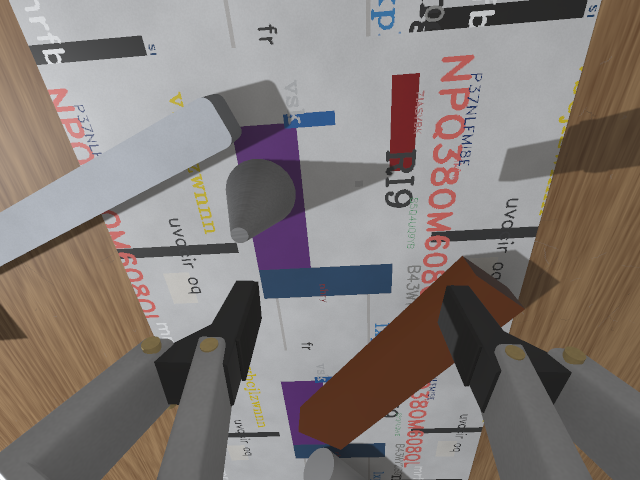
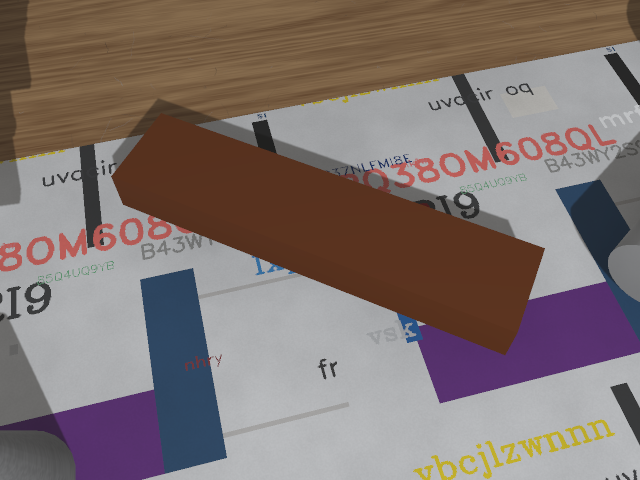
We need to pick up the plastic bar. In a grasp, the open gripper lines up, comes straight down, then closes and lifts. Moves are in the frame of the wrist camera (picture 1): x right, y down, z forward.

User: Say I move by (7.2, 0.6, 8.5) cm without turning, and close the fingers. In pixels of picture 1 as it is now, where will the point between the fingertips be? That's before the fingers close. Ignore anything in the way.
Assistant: (453, 285)

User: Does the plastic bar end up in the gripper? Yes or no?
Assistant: No

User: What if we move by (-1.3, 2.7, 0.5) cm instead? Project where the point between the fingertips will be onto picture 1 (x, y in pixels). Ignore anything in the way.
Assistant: (313, 372)

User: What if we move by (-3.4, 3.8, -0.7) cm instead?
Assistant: (253, 418)

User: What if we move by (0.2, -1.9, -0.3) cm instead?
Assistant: (357, 250)

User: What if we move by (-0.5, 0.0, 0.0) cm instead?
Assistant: (337, 302)
